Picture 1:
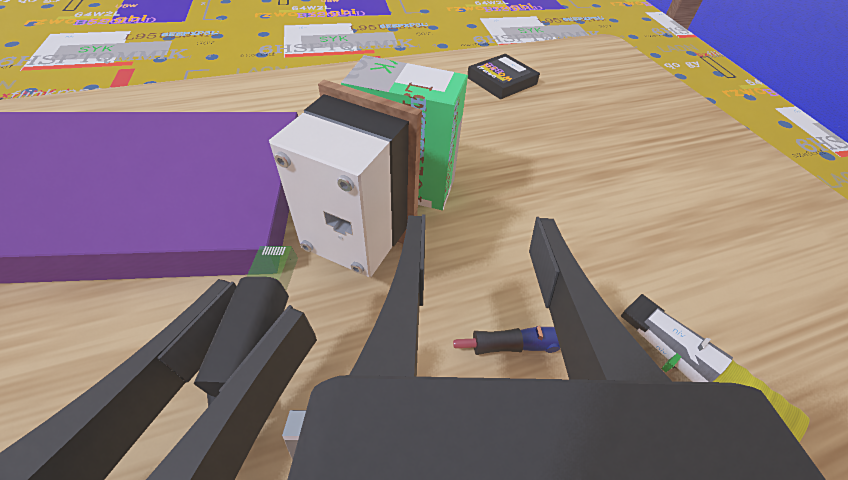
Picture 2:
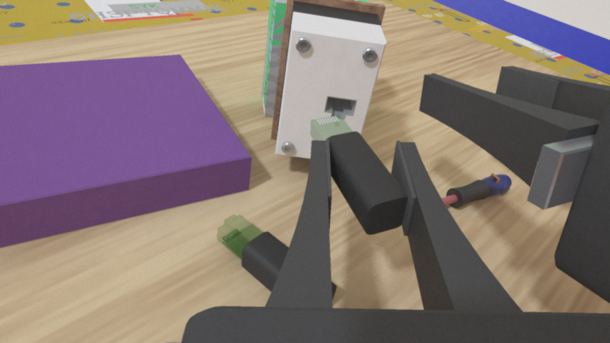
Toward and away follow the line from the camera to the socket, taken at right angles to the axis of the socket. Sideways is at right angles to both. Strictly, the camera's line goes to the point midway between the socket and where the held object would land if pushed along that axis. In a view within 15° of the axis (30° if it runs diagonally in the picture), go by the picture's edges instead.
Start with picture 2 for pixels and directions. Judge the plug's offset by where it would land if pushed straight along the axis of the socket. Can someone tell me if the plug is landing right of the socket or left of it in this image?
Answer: It's landing left of it.
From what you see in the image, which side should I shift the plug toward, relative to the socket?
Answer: The right
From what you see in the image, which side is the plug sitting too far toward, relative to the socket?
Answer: The left
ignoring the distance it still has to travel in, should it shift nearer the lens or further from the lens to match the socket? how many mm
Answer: further from the lens, 6.1 mm
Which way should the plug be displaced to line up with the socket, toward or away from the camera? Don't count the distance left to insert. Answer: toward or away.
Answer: away
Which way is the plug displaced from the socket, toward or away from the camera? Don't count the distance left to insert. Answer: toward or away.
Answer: toward
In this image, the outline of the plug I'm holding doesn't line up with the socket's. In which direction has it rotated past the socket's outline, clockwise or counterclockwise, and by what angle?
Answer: Counterclockwise, 8°.
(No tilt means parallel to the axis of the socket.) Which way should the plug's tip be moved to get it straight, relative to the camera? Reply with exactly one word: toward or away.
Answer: away
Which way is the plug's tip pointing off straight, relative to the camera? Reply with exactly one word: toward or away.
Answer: toward
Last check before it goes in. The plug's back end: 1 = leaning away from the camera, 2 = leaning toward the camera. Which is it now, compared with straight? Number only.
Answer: 1
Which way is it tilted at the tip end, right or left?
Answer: left
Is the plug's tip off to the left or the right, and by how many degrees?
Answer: The left, 20°
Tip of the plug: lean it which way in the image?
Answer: Right
